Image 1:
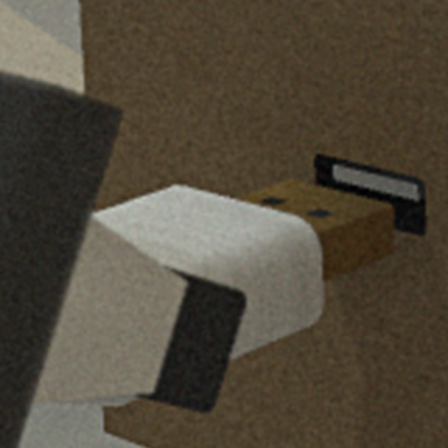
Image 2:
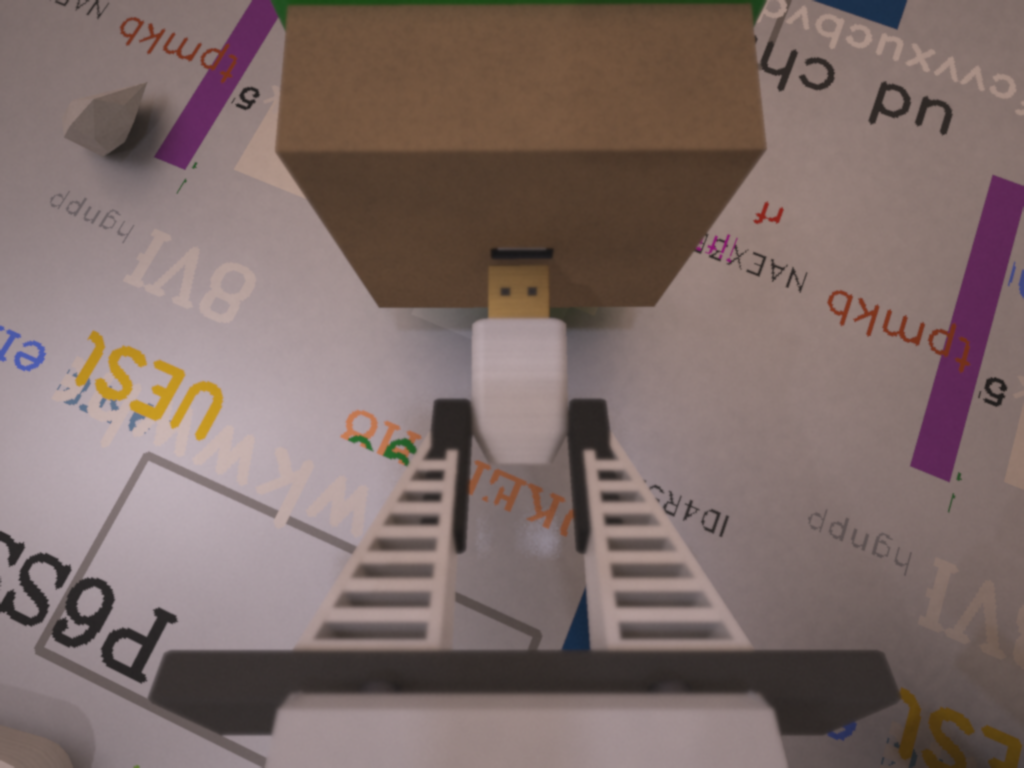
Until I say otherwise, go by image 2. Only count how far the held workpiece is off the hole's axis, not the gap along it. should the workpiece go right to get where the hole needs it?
yes
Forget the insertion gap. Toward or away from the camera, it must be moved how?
Toward the camera
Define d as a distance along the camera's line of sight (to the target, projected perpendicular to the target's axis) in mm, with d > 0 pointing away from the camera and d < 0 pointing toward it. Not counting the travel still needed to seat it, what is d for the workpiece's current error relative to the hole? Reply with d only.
1.3
